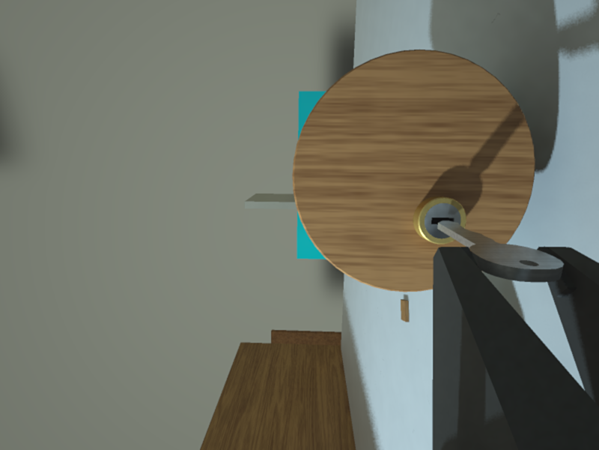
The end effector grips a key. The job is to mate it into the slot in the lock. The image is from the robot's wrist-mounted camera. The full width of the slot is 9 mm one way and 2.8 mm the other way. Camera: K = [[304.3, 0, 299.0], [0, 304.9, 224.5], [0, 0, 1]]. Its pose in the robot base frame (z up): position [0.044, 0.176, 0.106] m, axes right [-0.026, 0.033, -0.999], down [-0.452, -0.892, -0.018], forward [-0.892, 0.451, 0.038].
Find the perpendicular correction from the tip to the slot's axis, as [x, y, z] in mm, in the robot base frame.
[0.4, 0.6, 0.0]
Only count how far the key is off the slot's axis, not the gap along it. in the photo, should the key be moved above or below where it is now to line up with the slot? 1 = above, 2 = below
1
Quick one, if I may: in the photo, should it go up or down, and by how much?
Up, 0.7 mm
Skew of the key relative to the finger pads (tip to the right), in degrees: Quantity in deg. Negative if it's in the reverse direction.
1
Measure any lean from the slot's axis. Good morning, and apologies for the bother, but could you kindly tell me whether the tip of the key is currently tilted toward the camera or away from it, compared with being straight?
Toward
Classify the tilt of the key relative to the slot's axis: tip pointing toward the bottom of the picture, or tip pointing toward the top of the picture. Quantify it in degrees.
up, 6 degrees
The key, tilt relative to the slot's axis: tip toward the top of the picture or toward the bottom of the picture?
up
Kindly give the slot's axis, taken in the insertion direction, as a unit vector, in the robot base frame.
[-0.82, 0.57, 0.00]
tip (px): (445, 223)
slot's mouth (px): (442, 221)
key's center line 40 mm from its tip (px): (512, 261)
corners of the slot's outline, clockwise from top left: (431, 217), (454, 217), (453, 224), (431, 224)
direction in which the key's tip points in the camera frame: [0.01, -0.25, 0.97]
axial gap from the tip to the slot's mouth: 2.6 mm
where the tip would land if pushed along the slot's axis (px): (442, 222)
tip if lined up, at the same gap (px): (445, 221)
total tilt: 7 degrees
